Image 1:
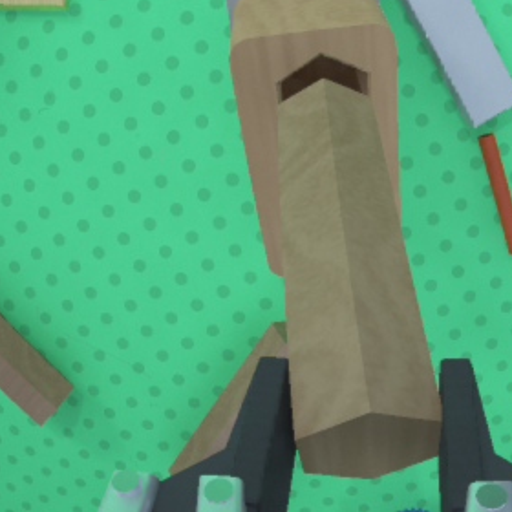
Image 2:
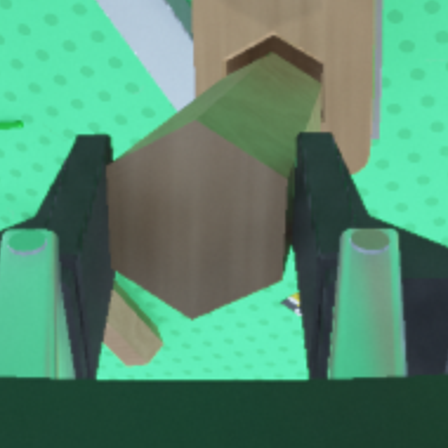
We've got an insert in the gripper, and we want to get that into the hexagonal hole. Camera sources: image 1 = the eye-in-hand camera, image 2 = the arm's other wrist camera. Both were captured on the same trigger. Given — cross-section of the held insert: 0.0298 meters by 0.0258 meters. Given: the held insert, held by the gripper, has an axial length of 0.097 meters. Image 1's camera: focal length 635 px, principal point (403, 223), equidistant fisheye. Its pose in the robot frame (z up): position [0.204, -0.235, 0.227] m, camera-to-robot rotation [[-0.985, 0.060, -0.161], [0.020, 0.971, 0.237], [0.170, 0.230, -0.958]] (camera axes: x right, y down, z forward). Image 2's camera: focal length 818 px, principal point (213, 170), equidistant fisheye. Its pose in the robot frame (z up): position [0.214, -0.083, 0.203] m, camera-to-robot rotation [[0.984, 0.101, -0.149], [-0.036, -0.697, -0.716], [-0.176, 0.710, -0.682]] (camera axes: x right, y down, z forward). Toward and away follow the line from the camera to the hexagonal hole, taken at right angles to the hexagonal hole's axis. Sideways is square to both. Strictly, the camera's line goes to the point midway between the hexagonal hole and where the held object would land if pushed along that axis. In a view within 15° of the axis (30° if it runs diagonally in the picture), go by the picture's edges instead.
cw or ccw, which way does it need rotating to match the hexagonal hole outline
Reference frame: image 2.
ccw

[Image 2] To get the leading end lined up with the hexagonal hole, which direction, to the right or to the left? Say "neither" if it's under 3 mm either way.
neither

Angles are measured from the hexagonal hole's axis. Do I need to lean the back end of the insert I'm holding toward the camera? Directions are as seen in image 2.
No.

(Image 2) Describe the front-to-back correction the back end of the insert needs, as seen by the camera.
Leaning away from the camera
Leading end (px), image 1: (325, 123)
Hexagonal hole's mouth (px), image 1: (325, 101)
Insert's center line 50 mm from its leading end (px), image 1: (342, 256)
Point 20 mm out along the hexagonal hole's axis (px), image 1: (332, 135)
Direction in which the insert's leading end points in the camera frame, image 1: [-0.17, -0.71, 0.69]
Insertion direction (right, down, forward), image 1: [-0.20, -0.63, 0.75]
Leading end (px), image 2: (270, 110)
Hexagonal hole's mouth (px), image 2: (273, 90)
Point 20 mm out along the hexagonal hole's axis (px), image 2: (262, 109)
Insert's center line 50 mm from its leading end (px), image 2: (241, 152)
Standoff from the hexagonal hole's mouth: 15.2 mm
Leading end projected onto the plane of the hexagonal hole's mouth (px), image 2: (278, 95)
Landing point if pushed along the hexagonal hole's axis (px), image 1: (320, 97)

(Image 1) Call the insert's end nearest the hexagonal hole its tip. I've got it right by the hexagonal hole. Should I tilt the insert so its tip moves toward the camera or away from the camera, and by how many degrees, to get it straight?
Tip away from the camera, 6°
